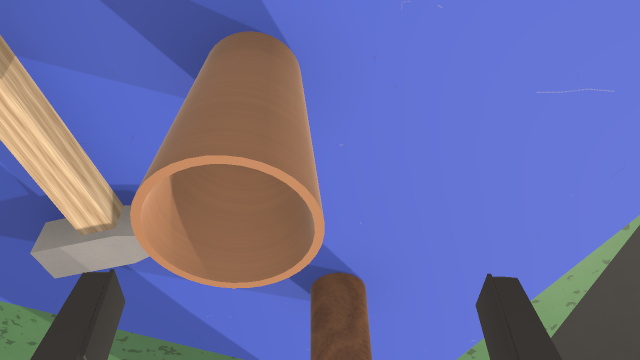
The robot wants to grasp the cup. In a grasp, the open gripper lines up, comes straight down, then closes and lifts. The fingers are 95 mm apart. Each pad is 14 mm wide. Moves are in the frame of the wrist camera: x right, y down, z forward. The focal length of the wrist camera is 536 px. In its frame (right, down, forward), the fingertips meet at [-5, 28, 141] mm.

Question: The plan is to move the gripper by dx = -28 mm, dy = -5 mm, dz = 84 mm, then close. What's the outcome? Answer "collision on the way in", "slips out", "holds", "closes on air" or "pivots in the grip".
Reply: slips out
